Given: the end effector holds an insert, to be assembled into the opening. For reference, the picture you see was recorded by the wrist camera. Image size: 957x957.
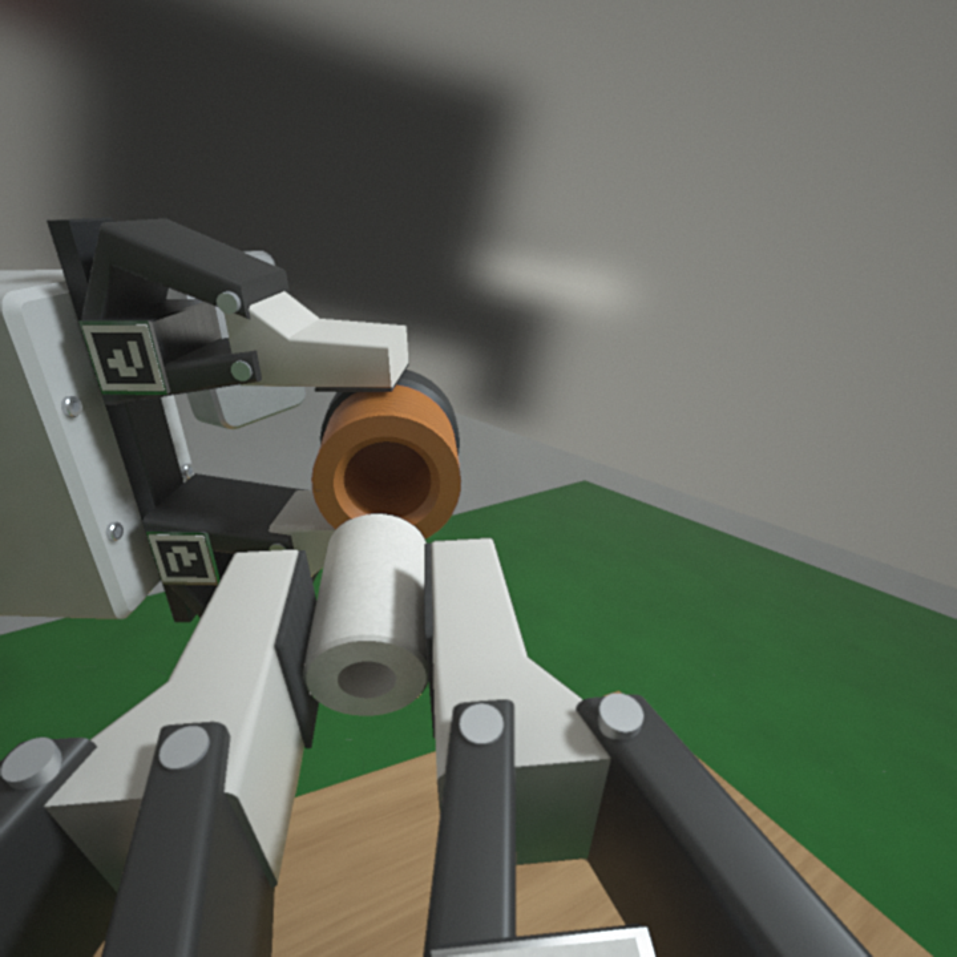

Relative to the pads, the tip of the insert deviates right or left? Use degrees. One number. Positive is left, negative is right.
0

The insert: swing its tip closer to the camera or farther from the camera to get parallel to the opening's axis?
Farther

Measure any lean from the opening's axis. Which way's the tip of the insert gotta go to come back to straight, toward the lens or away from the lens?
Away

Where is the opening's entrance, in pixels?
[387, 485]

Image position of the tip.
[377, 553]

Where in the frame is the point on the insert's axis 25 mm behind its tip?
[368, 664]

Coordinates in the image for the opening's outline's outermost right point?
[431, 489]

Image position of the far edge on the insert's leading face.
[374, 589]

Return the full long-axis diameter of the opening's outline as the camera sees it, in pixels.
89 px

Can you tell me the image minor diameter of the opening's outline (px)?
78 px

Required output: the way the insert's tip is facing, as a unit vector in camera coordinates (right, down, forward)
[-0.09, -0.56, 0.83]

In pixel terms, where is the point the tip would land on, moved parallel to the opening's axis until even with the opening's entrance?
[384, 485]

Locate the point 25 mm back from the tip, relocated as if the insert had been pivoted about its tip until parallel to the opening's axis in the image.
[369, 647]
